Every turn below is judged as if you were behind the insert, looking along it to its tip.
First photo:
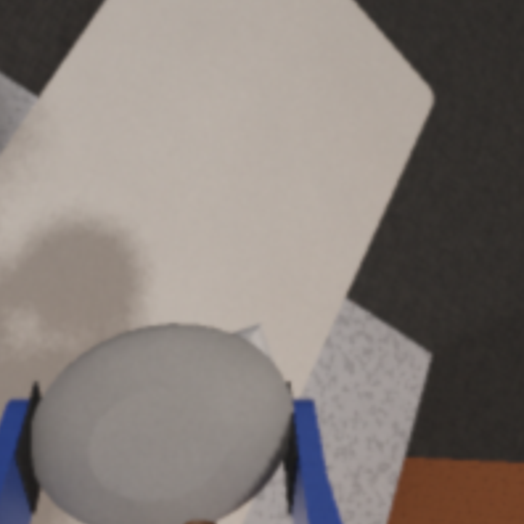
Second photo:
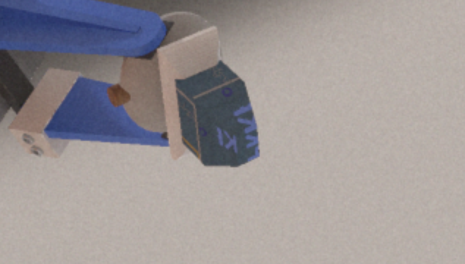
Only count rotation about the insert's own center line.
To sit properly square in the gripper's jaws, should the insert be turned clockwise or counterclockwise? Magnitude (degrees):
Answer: clockwise, 19°
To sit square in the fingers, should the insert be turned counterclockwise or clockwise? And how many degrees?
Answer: clockwise, 19°
